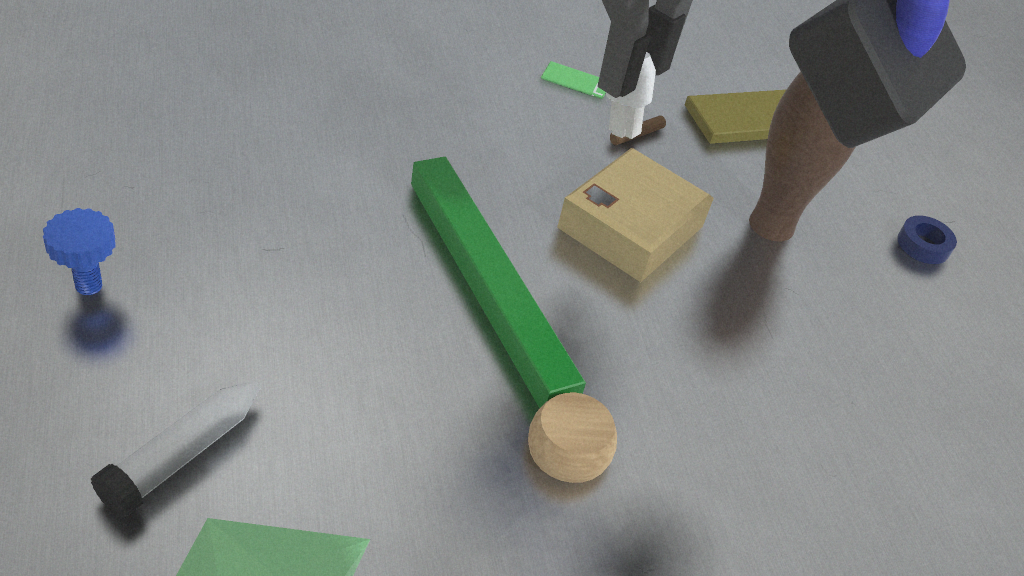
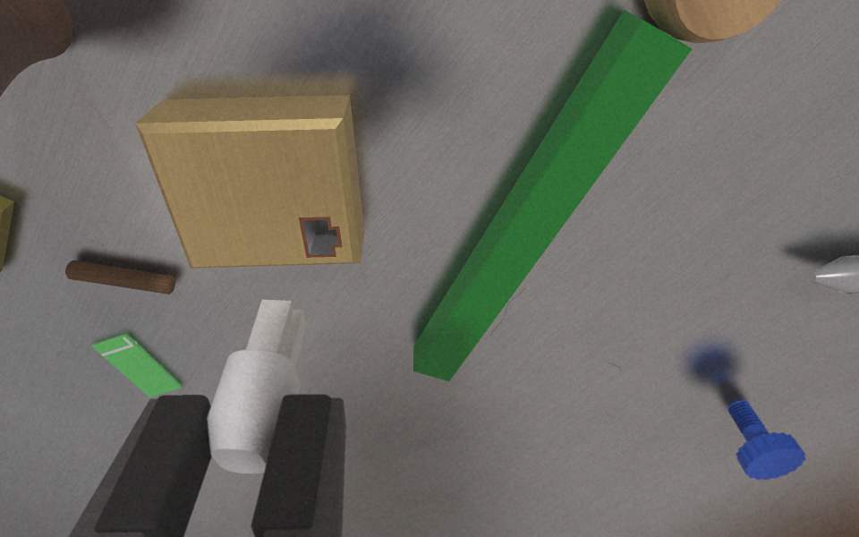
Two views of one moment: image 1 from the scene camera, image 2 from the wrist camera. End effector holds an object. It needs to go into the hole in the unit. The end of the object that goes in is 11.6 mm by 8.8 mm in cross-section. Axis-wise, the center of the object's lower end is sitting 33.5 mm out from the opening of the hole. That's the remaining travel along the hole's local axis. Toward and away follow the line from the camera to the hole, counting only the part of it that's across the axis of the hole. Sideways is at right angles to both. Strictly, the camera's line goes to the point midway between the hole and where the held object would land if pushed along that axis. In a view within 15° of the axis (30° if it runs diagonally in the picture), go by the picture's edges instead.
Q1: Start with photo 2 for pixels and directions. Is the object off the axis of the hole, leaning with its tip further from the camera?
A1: no

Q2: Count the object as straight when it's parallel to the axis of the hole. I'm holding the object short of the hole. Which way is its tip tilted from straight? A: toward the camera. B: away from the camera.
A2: A

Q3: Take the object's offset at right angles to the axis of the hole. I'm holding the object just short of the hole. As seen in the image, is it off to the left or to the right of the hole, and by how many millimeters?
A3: To the left, 3.6 mm

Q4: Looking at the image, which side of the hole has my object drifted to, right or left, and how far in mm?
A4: Left, 3.6 mm

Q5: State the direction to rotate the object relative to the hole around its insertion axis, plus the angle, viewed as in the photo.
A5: counterclockwise, 3°

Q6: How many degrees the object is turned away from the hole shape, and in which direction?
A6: 3° clockwise

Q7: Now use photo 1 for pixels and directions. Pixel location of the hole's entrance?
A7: [601, 195]

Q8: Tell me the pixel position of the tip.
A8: [624, 131]

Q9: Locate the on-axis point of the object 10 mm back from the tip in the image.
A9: [627, 109]

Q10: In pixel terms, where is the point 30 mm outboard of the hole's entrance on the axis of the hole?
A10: [616, 141]

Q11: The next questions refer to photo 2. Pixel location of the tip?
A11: [281, 314]

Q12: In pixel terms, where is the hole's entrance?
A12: [318, 237]

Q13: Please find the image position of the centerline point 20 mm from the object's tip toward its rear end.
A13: [259, 392]

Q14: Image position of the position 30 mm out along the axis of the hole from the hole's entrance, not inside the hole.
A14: [300, 306]

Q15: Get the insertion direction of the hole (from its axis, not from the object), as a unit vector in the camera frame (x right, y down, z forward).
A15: [-0.03, -0.60, 0.80]

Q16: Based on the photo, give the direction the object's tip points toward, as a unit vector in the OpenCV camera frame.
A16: [0.03, -0.75, 0.66]

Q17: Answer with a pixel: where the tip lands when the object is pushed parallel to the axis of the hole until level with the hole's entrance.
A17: [305, 236]

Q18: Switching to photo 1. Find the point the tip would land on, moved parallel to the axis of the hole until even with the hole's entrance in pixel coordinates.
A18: [607, 192]

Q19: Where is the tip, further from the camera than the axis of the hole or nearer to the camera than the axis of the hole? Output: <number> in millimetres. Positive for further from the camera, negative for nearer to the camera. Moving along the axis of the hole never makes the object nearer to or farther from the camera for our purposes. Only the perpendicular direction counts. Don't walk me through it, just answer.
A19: +2.9

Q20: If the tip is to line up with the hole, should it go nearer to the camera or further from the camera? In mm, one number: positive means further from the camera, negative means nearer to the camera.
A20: -2.9

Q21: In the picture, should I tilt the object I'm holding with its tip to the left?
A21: Yes

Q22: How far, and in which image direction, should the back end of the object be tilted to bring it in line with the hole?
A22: 9° to the right

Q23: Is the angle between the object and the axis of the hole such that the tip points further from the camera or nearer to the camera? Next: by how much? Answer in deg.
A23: 8 degrees nearer
